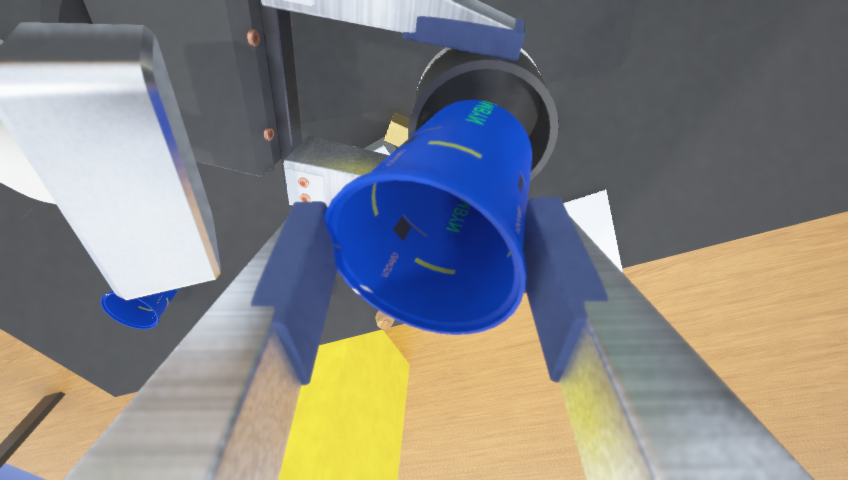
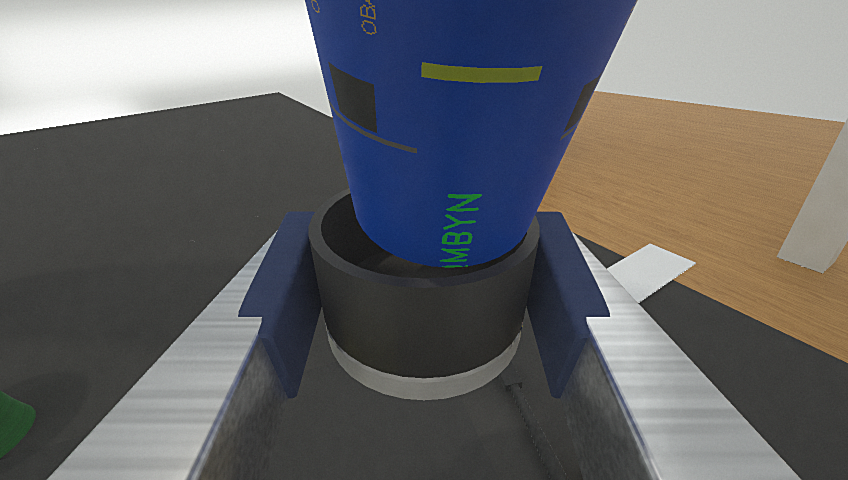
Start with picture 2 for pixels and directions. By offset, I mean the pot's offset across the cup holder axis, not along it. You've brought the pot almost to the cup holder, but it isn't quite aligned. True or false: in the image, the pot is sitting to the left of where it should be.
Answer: False
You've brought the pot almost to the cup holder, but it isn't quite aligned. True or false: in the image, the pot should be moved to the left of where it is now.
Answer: True
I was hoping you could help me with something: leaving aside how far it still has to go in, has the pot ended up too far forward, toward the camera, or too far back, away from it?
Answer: forward
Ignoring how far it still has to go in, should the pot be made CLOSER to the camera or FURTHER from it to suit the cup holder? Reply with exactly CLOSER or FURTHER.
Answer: FURTHER
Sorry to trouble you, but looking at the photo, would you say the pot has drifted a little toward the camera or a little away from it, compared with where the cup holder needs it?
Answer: toward
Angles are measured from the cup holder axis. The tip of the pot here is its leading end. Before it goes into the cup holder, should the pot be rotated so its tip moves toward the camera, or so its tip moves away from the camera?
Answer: It should be rotated so its tip moves toward the camera.
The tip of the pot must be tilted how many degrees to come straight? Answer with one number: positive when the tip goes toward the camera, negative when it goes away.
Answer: +15°
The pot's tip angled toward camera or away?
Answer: away
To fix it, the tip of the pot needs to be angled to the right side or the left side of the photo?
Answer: It needs to be angled to the right side.
